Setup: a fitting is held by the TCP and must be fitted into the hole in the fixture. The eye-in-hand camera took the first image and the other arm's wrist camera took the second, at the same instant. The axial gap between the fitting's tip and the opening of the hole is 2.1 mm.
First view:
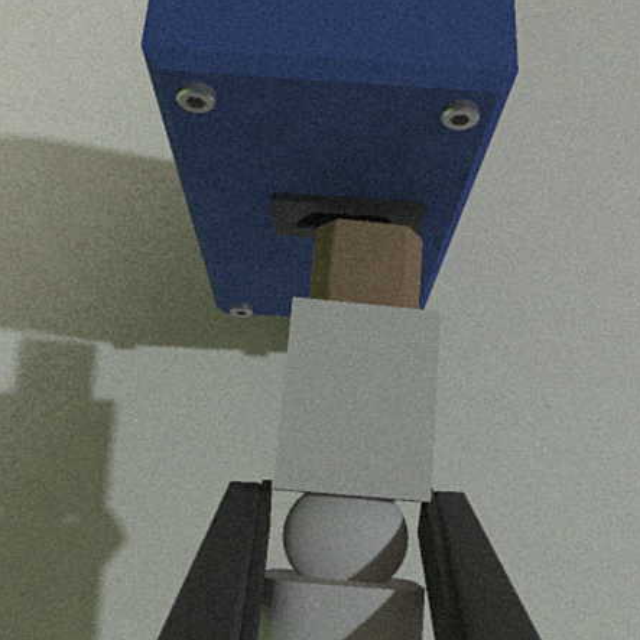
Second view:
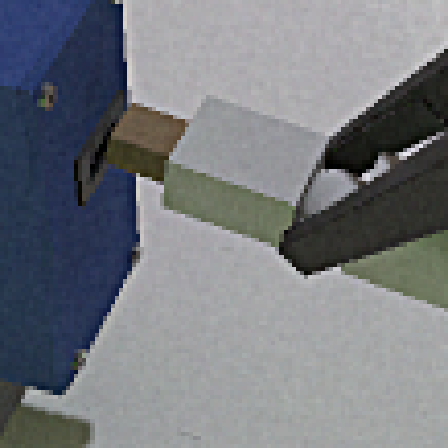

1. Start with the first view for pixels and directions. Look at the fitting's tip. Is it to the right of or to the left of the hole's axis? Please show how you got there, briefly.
Tip at (370, 228), hole at (347, 222)
Gap along the axis ≈ 2.1 mm
Pushed straight in, it lands at (371, 214)
Its miss has a component of 23.5 px right
Scale that way ≈ 6.93 px/mm
Offset = 23.5 / 6.93 = 3.4 mm
Answer: Right
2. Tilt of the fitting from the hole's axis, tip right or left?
Right
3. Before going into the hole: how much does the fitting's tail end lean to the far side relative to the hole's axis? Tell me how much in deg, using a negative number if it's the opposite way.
+7
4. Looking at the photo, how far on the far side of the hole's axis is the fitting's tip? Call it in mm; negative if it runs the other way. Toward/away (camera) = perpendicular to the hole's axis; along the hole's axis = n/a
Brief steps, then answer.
The first view: tip at (370, 228), hole at (347, 222)
The second view: tip at (120, 127), hole at (104, 148)
Let g be the gap along the axis, d the offset away from the first view's camera, and s the offset to the right in the first view
s ≈ 3.4 mm
In the first view it looks 0.6 mm out along the axis: 0.89 g + 0.46 d - 0.01 s = 0.6
In the second view it looks -4.3 mm across the axis (down is positive): 0.67 d - 0.74 s = -4.3
Solving: g = 2.1 mm, d = -2.7 mm
Answer: -2.7
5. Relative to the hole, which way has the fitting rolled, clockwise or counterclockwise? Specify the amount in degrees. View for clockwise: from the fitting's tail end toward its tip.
Clockwise, 1 deg
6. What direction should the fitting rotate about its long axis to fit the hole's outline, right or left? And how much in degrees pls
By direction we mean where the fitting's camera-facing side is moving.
Left, 1 deg
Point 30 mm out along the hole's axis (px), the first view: (338, 425)
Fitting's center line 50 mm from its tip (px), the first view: (340, 604)
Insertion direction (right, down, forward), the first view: [0.03, -0.93, 0.38]
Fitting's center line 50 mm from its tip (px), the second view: (377, 217)
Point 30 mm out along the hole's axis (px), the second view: (259, 183)
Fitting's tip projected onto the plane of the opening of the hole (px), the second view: (110, 125)
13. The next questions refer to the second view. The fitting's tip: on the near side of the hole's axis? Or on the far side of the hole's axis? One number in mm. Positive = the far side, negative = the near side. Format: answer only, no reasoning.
+0.3
